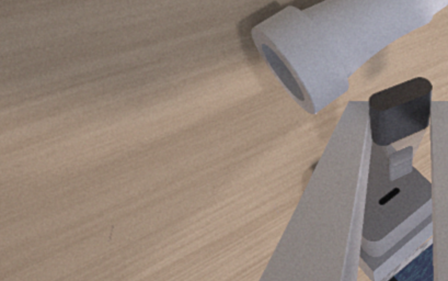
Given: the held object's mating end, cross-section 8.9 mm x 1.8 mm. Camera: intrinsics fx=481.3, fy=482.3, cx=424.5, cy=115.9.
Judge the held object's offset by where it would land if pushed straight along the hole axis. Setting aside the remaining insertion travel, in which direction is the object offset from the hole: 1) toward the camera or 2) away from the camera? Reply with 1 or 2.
1
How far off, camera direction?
5.5 mm too close to the camera.
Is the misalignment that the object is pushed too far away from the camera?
No
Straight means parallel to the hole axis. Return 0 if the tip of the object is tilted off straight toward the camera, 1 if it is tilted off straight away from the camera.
0
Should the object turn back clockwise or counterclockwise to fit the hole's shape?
counterclockwise
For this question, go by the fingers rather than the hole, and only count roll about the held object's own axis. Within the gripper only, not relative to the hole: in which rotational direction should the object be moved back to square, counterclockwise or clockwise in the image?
Clockwise
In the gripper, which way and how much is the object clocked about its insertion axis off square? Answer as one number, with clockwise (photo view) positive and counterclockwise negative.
-30°
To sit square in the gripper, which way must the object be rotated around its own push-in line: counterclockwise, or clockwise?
It must be rotated clockwise, by 30 degrees.
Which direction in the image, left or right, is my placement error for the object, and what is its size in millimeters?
Right, 4.2 mm
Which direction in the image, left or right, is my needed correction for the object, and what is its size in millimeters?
Left, 4.2 mm
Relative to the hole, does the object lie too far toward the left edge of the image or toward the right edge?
It lies too far toward the right edge.
